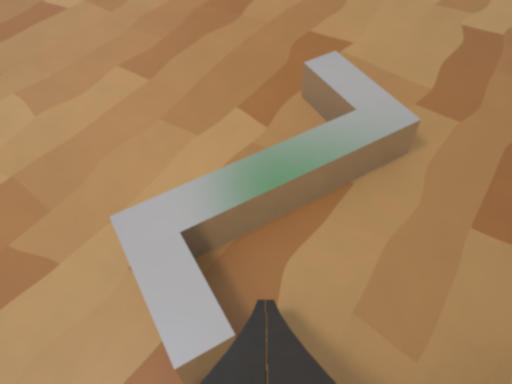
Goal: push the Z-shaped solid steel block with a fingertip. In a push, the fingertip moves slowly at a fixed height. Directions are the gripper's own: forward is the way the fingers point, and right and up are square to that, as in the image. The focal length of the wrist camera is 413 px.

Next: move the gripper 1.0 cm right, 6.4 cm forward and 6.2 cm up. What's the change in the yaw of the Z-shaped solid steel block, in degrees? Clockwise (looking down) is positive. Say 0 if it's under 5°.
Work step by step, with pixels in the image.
The push goes from (266, 312) to (282, 151).
In the image, it goes mostly up.
The center of mass is at (277, 180).
The push's line passes through the center of mass.
Pushing up, through the center of mass, slides it with almost no turn.
Answer: 0

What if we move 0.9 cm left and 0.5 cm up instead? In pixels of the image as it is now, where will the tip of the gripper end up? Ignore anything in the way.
(244, 302)

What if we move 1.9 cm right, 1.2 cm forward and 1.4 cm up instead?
(309, 268)

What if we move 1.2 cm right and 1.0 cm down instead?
(295, 337)
